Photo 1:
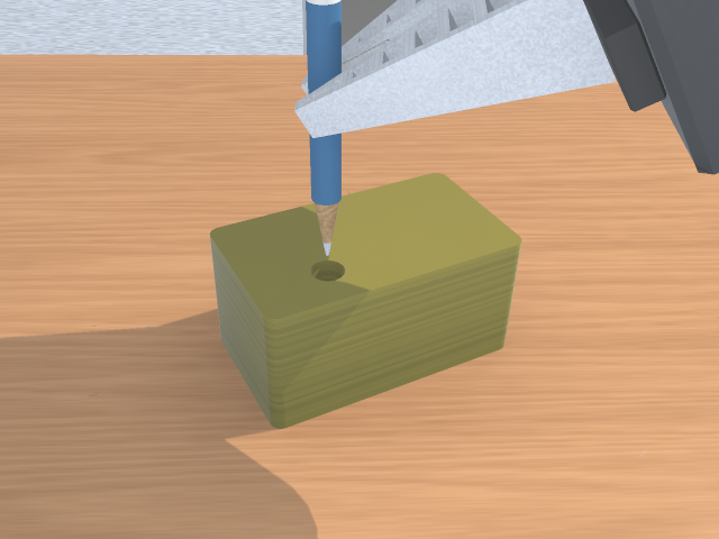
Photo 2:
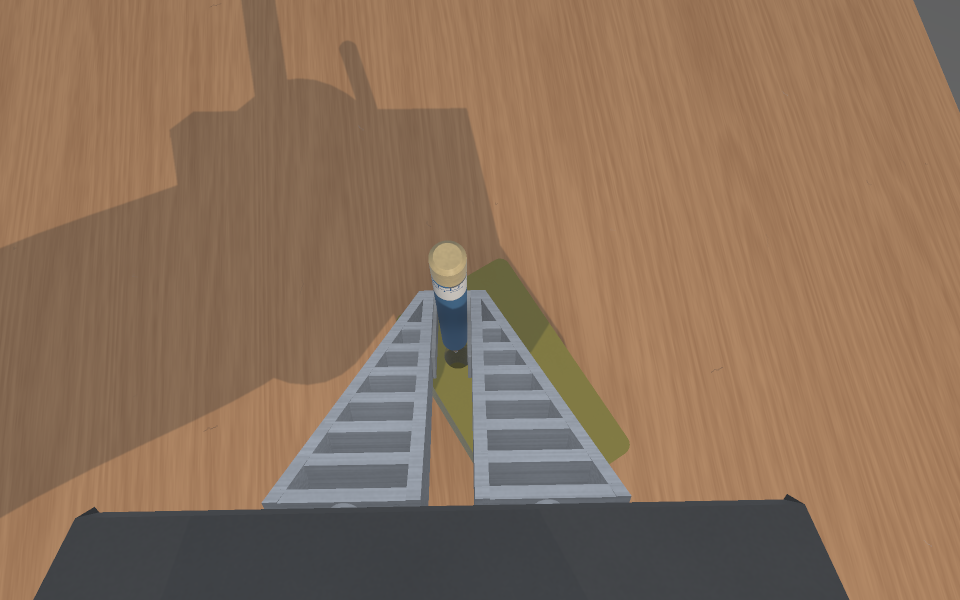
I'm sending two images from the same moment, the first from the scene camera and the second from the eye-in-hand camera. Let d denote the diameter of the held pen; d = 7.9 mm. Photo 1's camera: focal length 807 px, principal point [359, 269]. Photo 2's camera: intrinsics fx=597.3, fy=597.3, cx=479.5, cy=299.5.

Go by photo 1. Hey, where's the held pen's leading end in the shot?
[327, 254]
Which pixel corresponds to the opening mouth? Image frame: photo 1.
[327, 270]
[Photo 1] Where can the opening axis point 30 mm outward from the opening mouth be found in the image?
[327, 175]
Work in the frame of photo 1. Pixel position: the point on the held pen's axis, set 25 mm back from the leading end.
[326, 175]
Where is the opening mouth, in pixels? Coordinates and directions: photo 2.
[458, 355]
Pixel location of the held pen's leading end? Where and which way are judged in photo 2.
[456, 351]
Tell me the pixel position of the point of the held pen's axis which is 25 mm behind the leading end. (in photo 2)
[454, 333]
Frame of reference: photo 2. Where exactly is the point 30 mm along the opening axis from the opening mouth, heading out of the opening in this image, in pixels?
[458, 334]
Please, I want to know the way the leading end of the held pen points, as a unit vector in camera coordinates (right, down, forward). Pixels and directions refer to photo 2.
[-0.02, 0.30, 0.95]
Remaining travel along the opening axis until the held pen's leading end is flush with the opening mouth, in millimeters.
5.9 mm
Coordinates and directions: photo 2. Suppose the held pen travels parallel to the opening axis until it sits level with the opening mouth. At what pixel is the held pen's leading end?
[455, 355]
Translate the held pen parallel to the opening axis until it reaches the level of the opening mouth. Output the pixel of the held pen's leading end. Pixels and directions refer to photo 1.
[327, 272]
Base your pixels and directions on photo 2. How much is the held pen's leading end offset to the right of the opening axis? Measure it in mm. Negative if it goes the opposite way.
-0.7
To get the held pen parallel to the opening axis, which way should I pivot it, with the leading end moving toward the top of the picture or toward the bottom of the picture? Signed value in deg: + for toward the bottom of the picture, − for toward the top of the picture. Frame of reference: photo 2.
0
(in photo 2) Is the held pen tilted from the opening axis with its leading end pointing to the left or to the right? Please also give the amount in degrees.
1° right
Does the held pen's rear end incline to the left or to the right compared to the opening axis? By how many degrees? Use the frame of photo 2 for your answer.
1° left
